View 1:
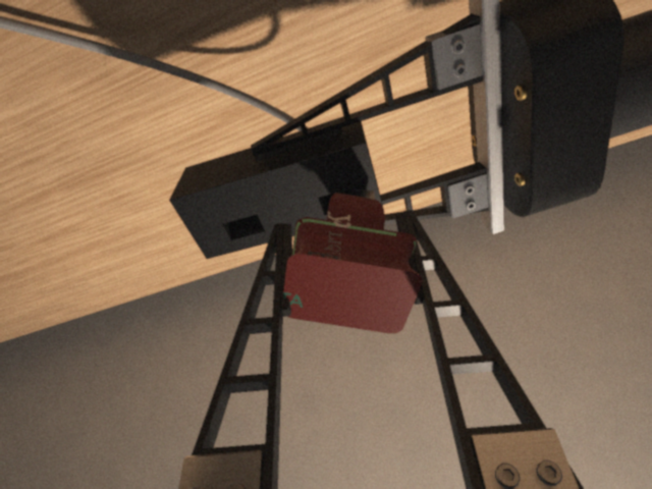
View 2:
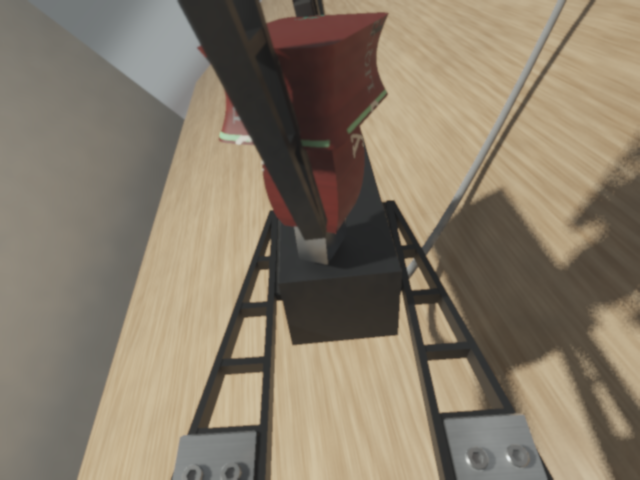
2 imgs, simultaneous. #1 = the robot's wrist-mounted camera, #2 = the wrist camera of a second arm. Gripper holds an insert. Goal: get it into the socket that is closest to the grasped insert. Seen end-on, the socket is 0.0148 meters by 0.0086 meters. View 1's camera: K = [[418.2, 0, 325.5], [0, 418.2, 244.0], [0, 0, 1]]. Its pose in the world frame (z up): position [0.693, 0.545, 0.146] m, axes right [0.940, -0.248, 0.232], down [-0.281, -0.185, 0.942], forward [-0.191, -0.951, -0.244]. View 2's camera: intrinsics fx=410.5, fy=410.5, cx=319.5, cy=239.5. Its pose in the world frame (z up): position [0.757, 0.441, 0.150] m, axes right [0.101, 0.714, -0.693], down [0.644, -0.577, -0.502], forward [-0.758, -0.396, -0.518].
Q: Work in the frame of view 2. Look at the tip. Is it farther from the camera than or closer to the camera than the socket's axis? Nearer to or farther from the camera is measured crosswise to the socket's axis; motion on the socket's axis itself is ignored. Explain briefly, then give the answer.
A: View 2: tip at (324,247), socket at (316,238)
View 1: tip at (353,196), socket at (339,201)
Let g be the gap along the axis, d the offset away from view 2's camera, and s the offset to the right in view 2
s ≈ 1.6 mm
In view 2 it looks -2.5 mm out along the axis: 0.76 g + 0.65 d - 0.01 s = -2.5
In view 1 it looks 5.4 mm across the axis (right is positive): -0.98 d - 0.22 s = 5.4
Solving: g = 1.8 mm, d = -5.9 mm
Answer: Closer
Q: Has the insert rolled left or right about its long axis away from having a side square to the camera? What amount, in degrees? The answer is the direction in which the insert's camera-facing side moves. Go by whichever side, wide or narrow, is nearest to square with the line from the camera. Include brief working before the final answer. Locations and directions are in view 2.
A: Across its tip, its midline runs from (311,244) to (337,249)
Square to the camera, that would run from (310,248) to (338,245)
So it's rolled about 26° left
Answer: 26 degrees left
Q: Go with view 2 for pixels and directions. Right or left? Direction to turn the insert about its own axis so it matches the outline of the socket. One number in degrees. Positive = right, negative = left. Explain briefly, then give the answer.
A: Across its tip, its midline runs from (311,244) to (337,249)
Matched to the socket, that would run from (310,248) to (338,245)
So it's rolled about 25° left
Answer: 25
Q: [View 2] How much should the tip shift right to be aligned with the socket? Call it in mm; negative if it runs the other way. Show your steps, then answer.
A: Tip at (324,247), socket at (316,238)
Gap along the axis ≈ 1.8 mm
Pushed straight in, it lands at (324,252)
Its miss has a component of 6.2 px right
Scale that way ≈ 3.73 px/mm
Offset = 6.2 / 3.73 = 1.7 mm
Answer: -1.7
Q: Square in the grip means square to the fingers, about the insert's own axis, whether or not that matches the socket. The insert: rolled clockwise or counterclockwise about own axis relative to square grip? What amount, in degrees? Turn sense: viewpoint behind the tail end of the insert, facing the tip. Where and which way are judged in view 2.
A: 14 degrees clockwise
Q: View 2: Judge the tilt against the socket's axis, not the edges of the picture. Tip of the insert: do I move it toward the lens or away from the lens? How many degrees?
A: Away from the lens, 6°
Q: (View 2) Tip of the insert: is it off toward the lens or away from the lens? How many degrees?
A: Toward the lens, 6°
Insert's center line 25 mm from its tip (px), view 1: (351,238)
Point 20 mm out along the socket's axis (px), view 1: (342,232)
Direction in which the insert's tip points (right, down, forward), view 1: [0.08, -0.63, 0.77]
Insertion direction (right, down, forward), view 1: [-0.02, -0.61, 0.79]
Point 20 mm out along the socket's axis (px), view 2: (309,175)
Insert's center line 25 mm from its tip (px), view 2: (314,157)
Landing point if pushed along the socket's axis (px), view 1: (353,193)
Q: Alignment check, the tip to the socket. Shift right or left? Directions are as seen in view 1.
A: Left
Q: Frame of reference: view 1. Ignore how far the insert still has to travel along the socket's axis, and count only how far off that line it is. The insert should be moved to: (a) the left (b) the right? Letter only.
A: a
